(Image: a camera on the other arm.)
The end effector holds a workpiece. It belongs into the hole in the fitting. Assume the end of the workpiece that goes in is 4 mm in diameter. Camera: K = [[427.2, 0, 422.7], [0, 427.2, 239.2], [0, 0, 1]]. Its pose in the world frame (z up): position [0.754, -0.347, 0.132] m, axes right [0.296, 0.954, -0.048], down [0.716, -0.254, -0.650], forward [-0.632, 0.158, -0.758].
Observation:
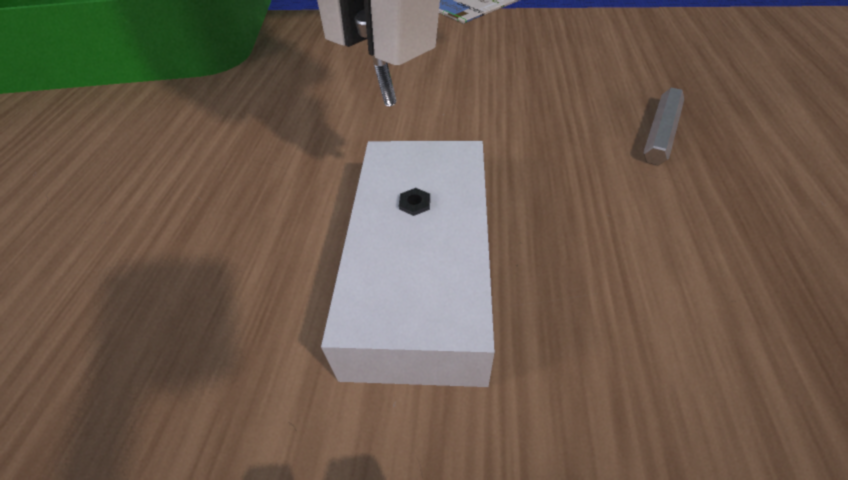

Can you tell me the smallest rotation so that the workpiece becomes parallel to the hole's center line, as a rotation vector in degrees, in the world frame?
[-7, -5, 0]
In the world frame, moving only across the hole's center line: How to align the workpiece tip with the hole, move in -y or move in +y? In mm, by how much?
0.7 mm -y
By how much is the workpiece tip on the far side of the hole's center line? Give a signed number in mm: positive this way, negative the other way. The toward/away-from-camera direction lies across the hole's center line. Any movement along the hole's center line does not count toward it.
24.4
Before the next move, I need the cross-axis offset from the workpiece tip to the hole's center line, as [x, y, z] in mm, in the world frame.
[24.8, -0.7, 0.0]
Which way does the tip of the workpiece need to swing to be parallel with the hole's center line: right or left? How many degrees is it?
6 degrees left
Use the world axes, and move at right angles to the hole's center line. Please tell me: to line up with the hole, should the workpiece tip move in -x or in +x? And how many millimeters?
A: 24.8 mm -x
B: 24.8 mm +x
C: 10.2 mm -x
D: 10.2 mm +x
B
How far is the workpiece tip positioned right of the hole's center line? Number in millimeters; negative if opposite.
-4.3
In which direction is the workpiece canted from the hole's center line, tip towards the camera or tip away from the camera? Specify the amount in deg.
6 degrees away
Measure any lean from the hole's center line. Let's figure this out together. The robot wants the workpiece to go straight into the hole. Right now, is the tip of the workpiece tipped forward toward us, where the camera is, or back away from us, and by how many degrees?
Back away from us, 6 degrees.
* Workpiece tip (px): [390, 102]
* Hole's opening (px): [414, 199]
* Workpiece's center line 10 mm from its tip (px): [383, 74]
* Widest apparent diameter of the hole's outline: 15 px
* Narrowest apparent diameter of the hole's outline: 10 px
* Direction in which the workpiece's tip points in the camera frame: [0.14, 0.55, 0.82]
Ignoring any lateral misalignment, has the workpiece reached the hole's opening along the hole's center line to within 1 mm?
No
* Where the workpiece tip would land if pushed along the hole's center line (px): [396, 152]
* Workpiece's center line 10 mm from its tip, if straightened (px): [387, 72]
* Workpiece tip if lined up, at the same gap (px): [410, 148]
